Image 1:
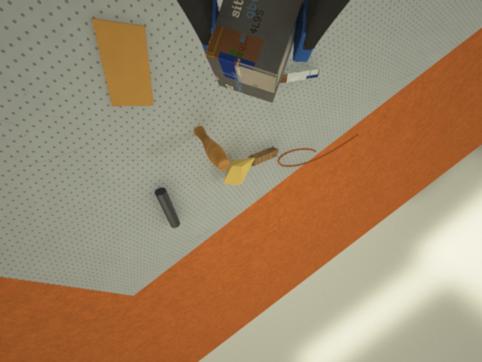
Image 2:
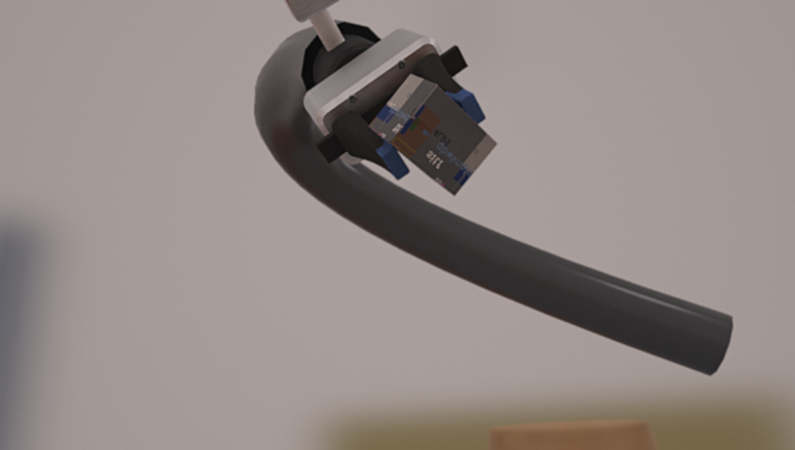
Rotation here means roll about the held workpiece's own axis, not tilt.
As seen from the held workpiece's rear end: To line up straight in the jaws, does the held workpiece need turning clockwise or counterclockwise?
Counterclockwise
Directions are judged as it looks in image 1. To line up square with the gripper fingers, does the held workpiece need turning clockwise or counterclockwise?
Counterclockwise
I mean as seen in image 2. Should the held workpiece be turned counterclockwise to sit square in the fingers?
No
